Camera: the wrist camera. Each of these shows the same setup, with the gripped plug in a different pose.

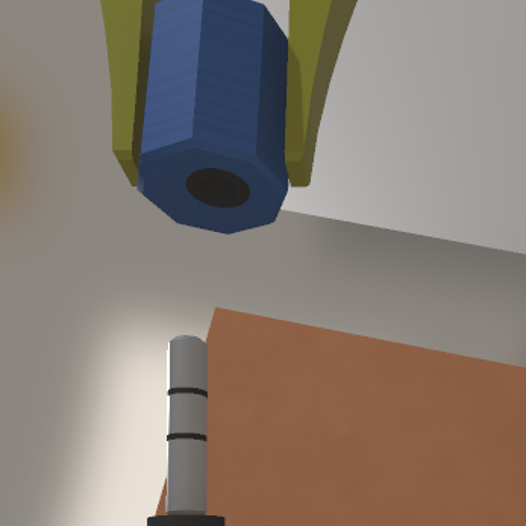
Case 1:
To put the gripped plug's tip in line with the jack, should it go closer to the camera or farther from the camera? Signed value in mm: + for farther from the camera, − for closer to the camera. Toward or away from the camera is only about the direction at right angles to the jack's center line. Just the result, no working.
1
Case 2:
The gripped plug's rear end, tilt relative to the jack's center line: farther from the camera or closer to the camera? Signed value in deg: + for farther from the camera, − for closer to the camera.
6
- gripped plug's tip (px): (187, 339)
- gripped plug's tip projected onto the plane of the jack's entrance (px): (199, 181)

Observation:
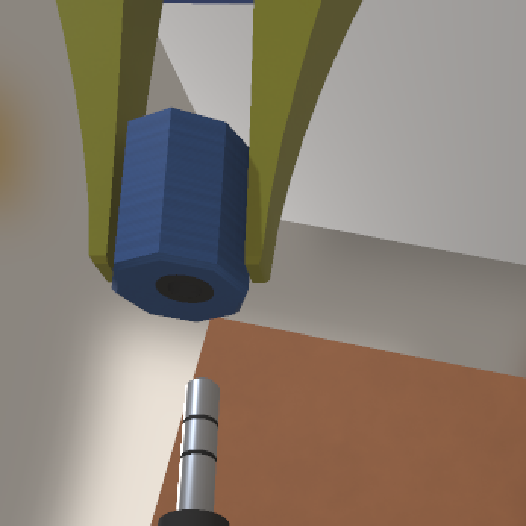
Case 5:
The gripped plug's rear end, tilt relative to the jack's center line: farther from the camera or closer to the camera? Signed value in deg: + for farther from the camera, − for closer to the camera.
-15
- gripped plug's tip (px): (203, 384)
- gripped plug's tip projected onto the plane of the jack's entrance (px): (209, 289)

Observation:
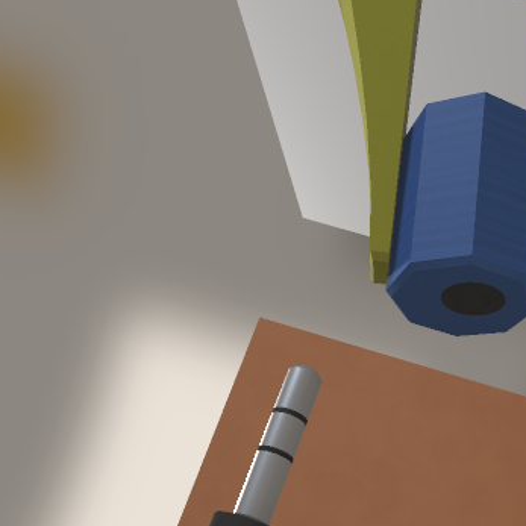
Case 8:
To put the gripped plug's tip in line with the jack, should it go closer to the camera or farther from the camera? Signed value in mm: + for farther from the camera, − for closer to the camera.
-11
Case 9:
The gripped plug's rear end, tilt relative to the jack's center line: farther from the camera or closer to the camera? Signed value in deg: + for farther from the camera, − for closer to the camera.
-2
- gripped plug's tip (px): (307, 371)
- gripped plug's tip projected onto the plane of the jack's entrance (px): (315, 309)

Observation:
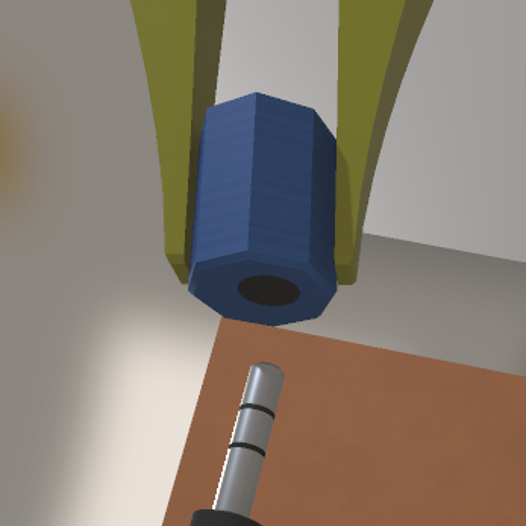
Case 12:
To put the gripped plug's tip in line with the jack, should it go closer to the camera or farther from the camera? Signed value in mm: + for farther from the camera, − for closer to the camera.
-4
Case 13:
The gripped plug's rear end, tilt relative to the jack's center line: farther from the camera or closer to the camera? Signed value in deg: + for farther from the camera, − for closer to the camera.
-4
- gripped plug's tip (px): (268, 368)
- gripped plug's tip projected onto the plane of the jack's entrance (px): (271, 301)

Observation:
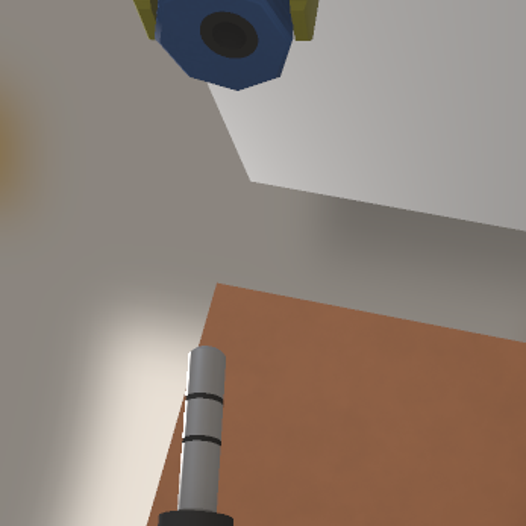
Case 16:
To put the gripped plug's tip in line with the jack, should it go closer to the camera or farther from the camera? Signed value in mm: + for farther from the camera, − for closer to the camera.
0
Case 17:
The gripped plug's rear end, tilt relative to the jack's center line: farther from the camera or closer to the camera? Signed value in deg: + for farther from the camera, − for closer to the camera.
0
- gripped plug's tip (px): (207, 351)
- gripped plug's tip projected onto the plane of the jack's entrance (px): (229, 35)

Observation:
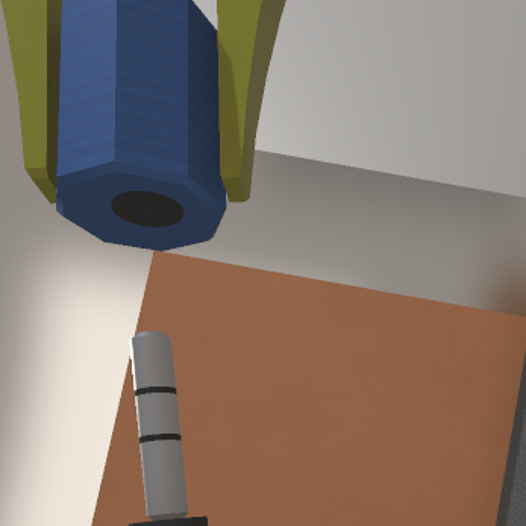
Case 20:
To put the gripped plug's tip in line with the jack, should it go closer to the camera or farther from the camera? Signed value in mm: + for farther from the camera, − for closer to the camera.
-2
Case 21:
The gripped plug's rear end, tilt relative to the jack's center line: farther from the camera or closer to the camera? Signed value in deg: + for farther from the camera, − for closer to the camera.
5
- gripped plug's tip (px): (150, 334)
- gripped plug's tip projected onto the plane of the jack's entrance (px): (151, 215)

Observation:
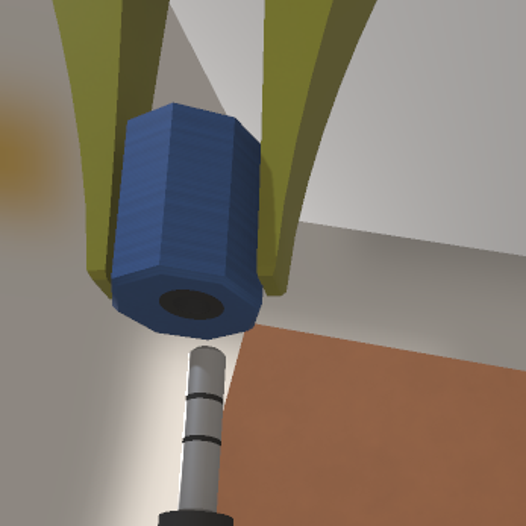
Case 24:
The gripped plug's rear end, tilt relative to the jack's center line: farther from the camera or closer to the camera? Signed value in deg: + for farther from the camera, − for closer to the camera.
0
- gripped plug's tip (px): (207, 351)
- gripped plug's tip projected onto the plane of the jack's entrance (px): (211, 305)

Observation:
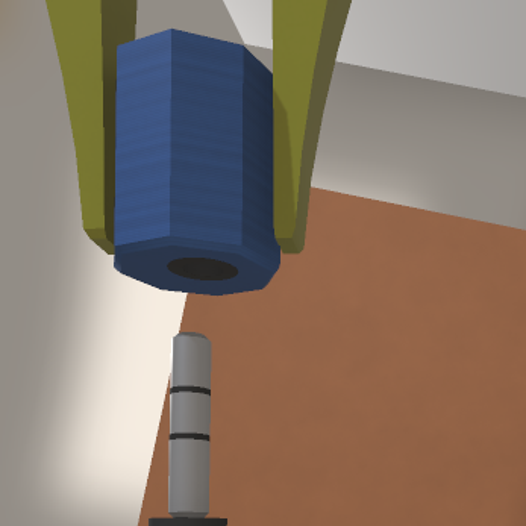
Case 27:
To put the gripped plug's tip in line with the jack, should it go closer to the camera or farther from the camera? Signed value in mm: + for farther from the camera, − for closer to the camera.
-1
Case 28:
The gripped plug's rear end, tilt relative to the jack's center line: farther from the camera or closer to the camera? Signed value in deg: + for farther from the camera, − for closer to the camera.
-2
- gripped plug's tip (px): (191, 335)
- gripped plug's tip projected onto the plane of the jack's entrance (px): (192, 271)
